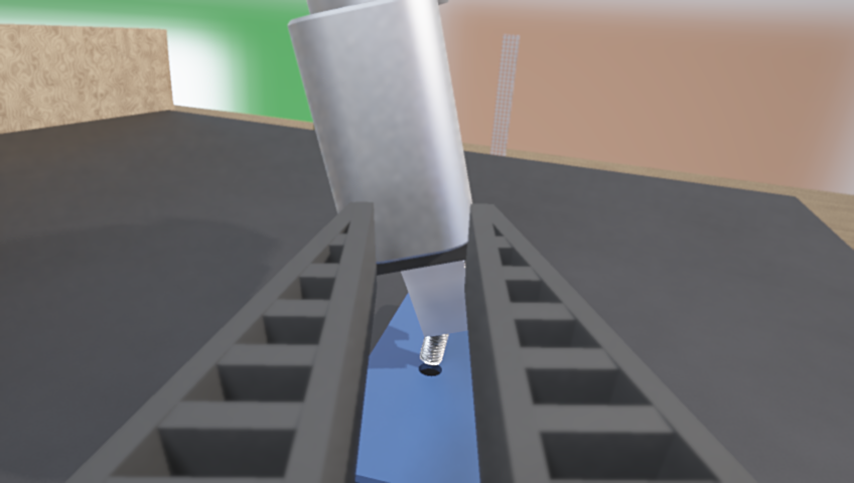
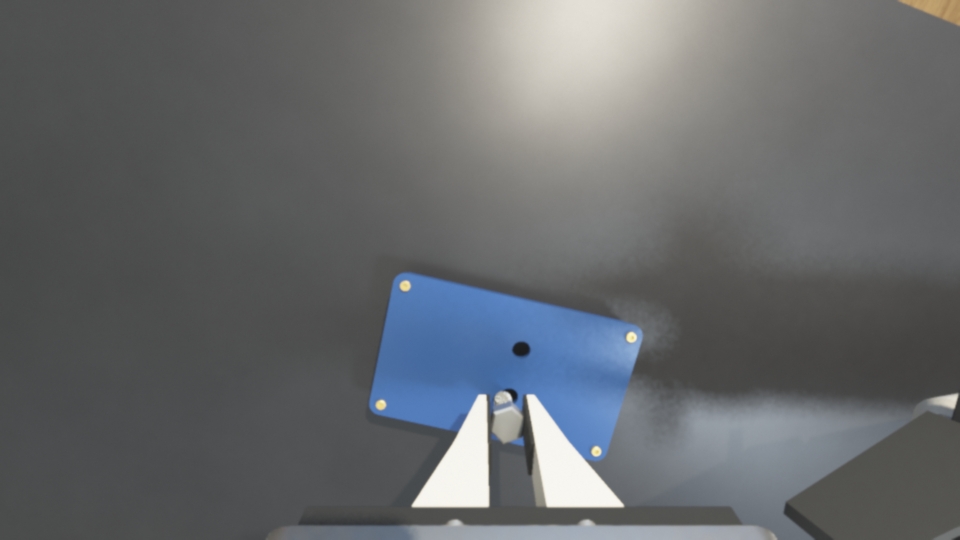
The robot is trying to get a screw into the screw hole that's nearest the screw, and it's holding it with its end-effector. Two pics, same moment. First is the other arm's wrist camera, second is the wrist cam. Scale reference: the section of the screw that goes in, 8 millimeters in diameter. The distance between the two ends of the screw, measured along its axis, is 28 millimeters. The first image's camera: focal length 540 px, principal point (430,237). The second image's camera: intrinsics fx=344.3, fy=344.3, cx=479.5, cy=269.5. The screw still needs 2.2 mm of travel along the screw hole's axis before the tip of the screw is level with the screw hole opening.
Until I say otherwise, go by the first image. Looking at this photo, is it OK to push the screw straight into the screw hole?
Not yet. Tilt the screw's tail end 9° left, pivoting on its tip. Shift the screw 3.2 mm closer to the camera. Then push it straight in.
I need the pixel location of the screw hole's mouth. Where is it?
(430,369)
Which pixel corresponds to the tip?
(430,358)
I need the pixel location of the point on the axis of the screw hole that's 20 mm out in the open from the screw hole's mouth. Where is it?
(434,318)
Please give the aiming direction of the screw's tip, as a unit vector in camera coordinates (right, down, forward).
[-0.23, 0.91, 0.36]
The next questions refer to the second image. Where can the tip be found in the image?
(502,399)
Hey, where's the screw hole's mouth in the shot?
(509,396)
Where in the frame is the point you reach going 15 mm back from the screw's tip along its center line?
(505,412)
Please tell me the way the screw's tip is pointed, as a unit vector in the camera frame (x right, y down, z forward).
[-0.01, 0.02, 1.00]
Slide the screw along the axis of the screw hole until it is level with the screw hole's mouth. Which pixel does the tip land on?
(502,397)
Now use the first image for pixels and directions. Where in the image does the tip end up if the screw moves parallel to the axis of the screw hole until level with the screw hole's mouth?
(429,364)
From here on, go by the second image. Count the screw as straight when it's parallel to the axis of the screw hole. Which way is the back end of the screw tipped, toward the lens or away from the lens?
Toward the lens
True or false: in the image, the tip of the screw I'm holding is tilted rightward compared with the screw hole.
False
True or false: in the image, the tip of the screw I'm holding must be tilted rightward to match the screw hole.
True
